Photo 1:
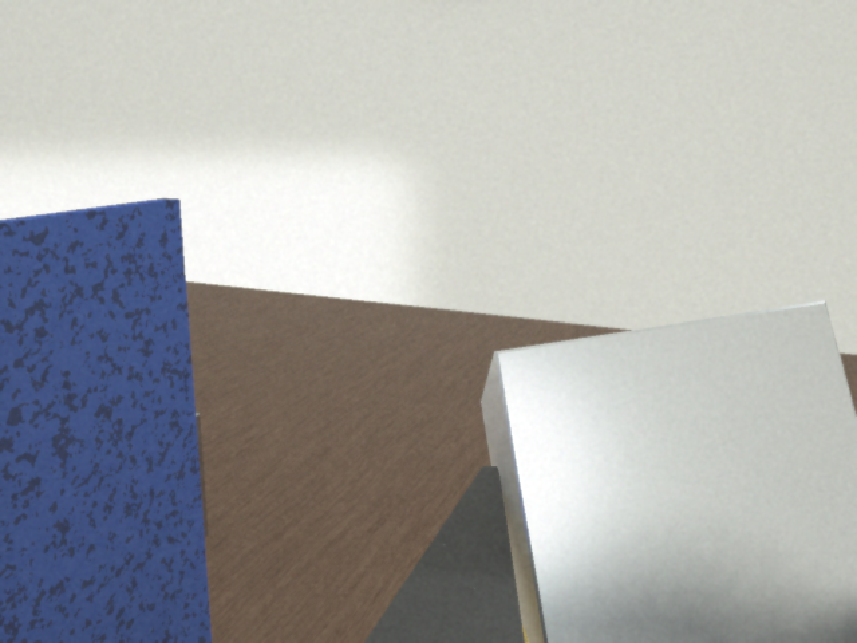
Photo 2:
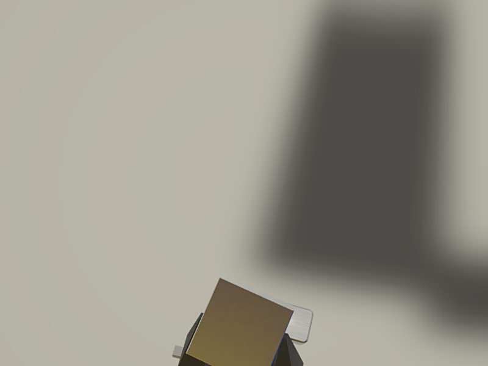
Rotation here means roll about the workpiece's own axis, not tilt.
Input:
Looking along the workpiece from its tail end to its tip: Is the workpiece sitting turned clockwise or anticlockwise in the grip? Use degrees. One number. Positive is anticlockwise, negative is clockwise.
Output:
11
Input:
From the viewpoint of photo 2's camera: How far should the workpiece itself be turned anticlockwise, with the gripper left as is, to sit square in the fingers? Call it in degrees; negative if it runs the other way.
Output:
11
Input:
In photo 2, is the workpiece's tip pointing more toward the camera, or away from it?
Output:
Toward
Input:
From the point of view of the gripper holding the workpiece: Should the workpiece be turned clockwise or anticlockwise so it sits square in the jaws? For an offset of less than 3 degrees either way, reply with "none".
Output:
Clockwise
